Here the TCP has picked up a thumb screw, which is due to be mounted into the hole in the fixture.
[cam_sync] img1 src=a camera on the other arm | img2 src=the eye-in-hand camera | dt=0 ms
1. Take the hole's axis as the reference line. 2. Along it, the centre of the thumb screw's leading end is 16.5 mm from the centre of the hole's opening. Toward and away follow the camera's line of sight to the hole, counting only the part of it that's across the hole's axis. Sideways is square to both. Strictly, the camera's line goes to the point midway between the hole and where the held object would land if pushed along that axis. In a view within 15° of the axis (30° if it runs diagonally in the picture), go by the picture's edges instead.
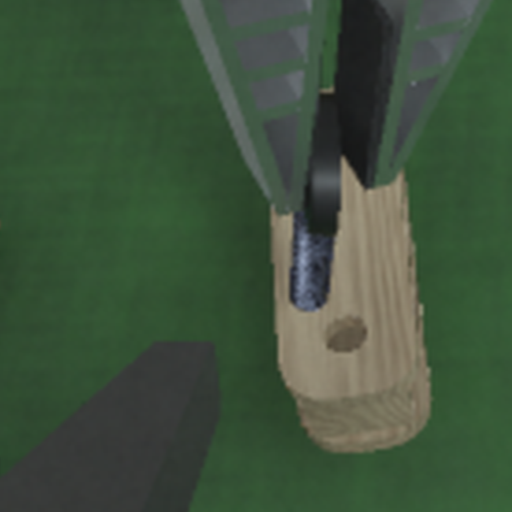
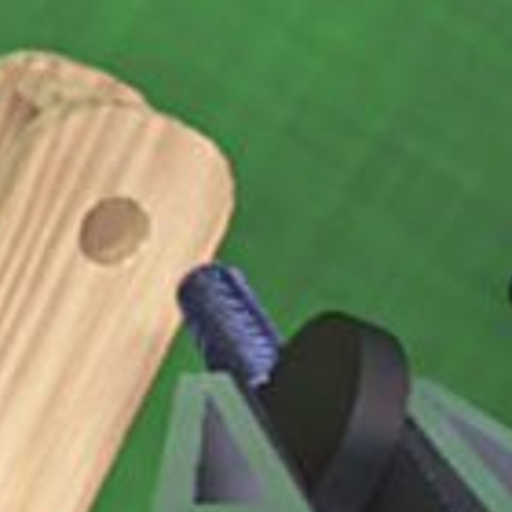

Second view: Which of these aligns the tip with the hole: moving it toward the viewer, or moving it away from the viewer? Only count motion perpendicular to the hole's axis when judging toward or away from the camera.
Toward
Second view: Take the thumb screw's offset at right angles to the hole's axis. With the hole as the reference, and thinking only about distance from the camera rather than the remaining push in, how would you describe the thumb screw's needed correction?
Closer to the camera
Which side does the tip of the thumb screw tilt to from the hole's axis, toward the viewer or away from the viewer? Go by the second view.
Away
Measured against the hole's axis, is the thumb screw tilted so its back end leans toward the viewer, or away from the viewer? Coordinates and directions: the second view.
Toward
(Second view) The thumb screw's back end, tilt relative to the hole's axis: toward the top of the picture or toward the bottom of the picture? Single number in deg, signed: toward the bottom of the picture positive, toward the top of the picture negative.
9
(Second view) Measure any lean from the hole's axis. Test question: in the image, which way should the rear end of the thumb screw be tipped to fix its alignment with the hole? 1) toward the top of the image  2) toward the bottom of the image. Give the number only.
1
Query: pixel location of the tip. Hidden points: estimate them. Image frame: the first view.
(308, 296)
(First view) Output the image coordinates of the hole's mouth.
(344, 333)
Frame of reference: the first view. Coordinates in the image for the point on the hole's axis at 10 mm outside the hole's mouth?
(336, 308)
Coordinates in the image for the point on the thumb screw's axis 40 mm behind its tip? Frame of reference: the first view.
(321, 153)
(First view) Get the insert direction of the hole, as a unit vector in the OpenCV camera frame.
[0.06, 0.55, 0.84]
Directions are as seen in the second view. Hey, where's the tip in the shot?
(210, 292)
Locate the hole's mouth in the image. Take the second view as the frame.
(113, 232)
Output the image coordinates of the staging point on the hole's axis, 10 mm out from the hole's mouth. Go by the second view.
(150, 264)
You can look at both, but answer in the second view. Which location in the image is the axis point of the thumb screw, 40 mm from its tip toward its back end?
(307, 471)
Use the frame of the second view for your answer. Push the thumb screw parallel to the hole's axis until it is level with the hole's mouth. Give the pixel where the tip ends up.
(146, 238)
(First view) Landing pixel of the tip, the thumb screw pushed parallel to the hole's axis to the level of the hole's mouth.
(323, 339)
